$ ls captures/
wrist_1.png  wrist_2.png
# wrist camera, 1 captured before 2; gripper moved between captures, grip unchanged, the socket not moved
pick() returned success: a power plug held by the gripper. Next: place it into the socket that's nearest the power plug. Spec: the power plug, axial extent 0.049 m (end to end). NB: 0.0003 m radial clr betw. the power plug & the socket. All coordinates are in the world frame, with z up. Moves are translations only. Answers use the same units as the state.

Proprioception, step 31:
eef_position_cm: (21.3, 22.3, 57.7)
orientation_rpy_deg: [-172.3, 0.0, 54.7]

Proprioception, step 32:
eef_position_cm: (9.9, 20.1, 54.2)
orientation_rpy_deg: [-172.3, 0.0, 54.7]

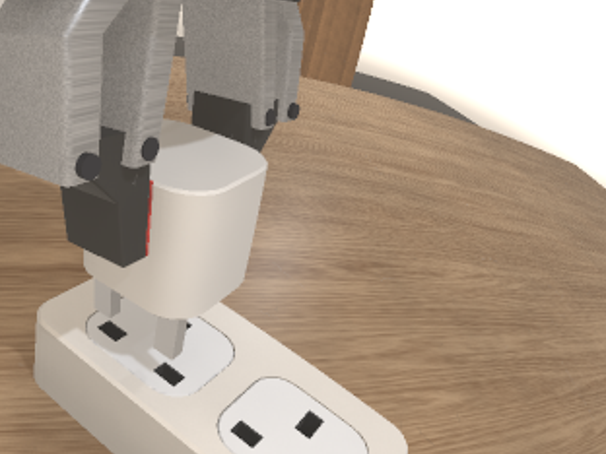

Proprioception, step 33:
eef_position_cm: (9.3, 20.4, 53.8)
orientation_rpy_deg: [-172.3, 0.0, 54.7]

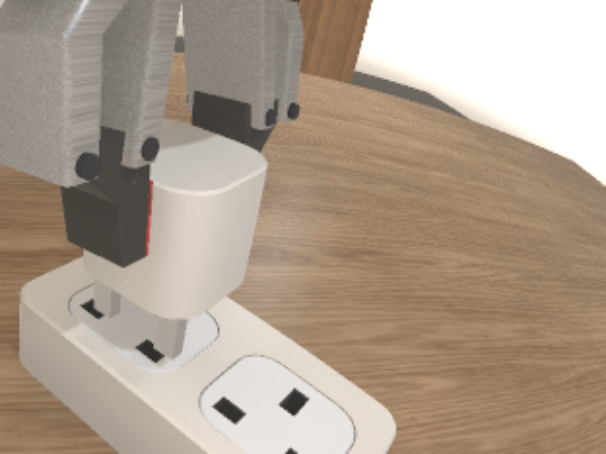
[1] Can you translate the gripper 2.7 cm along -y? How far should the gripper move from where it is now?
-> (0.0, -2.7, 0.0)
